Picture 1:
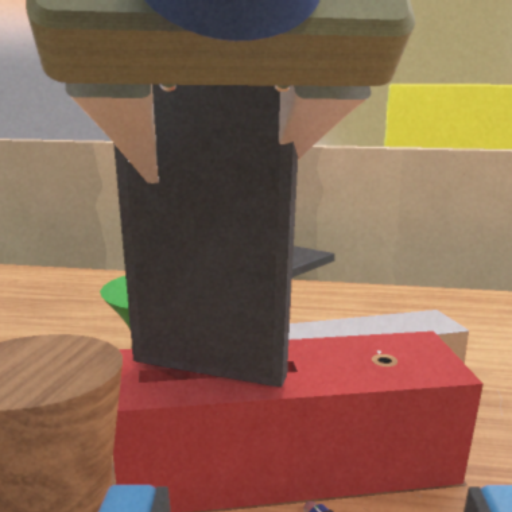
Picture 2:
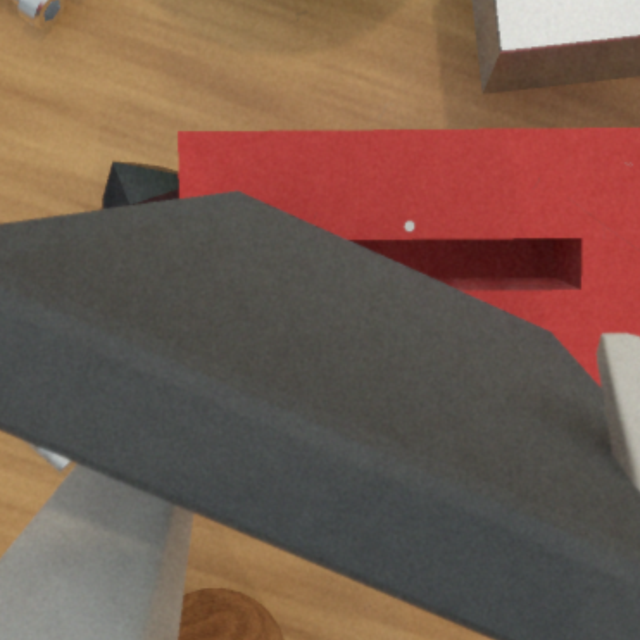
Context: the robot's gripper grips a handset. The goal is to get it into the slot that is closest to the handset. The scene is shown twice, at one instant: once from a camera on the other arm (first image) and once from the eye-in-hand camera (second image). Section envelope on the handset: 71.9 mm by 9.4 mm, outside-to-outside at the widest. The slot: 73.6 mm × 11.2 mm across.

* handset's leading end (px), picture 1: [209, 370]
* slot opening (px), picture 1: [218, 371]
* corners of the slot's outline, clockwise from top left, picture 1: [139, 370], [293, 360], [298, 372], [138, 382]
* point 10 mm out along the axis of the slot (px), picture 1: [218, 352]
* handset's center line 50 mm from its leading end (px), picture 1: [206, 270]
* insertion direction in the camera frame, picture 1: [-0.02, 0.90, 0.43]
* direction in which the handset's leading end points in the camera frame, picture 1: [-0.03, 0.88, 0.47]
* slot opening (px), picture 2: [409, 265]
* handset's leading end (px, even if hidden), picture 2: [387, 281]
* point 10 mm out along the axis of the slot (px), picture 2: [410, 268]
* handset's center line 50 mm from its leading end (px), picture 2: [381, 321]
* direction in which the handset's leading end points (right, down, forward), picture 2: [-0.01, -0.15, 0.99]
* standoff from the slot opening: 2.6 mm
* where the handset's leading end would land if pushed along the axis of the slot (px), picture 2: [387, 280]
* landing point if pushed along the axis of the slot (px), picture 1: [209, 375]

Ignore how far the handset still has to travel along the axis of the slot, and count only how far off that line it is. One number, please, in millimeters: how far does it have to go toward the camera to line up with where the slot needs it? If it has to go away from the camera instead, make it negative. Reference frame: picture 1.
-3.6 mm

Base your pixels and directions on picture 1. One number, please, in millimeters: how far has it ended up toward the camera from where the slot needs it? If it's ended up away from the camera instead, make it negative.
+3.6 mm

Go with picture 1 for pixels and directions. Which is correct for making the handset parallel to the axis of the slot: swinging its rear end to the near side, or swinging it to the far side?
far side

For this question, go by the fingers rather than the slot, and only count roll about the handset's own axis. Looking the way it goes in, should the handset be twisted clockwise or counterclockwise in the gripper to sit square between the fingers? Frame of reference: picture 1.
It should be twisted counterclockwise in the gripper.

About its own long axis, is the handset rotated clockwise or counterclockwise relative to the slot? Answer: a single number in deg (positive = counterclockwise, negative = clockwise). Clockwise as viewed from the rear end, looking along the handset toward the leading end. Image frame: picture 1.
-25

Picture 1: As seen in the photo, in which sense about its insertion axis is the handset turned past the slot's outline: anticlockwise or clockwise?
clockwise
